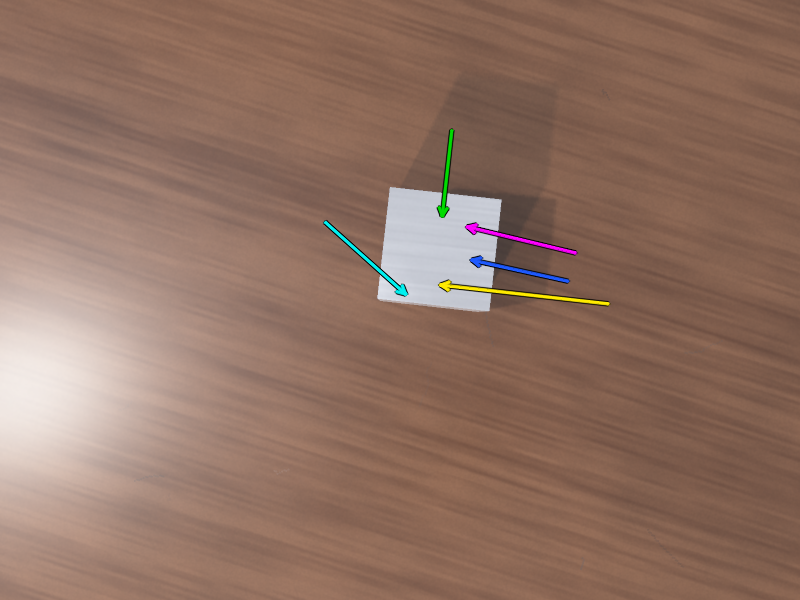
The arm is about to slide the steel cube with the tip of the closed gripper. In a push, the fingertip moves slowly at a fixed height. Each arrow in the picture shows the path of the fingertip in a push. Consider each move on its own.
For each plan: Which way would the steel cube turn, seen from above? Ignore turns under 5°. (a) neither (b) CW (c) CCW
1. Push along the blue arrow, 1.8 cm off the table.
a
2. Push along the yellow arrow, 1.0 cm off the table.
b
